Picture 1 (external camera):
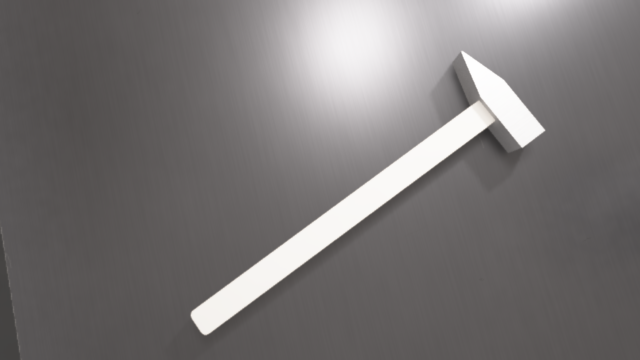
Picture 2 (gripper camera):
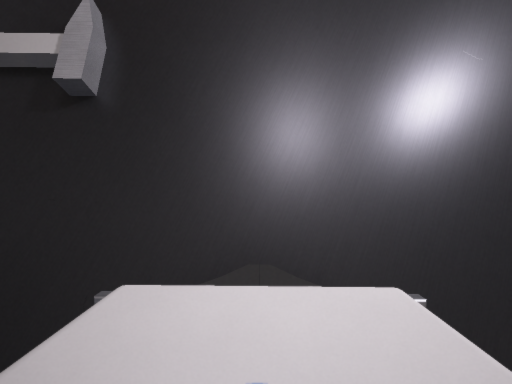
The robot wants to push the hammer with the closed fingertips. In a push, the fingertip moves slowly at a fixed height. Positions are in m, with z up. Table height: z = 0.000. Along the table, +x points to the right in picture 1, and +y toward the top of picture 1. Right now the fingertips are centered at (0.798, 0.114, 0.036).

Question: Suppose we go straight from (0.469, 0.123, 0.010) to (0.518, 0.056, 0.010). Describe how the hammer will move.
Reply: It slides, and turns counterclockwise by about 30° (seen from above).
